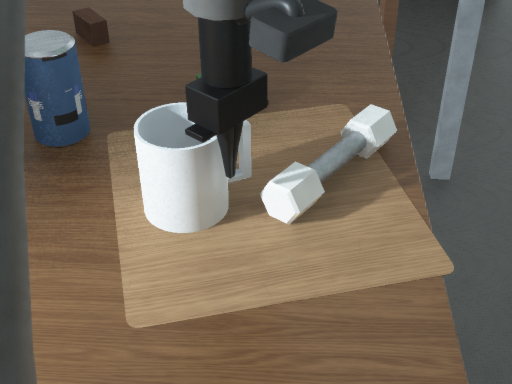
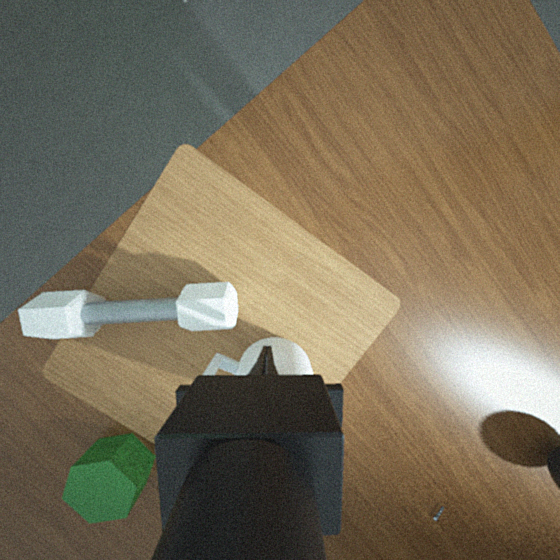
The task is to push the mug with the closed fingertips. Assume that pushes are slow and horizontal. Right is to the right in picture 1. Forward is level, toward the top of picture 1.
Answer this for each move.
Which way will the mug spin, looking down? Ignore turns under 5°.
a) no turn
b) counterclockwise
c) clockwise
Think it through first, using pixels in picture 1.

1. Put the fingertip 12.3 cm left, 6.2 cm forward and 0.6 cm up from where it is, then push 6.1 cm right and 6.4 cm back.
Center of mass: (189, 172)
Path: (110, 136) to (163, 172)
Looking along the push, its line passes 4.2 cm right of the center of mass.
Pushing on the right turns it counterclockwise.
Answer: b
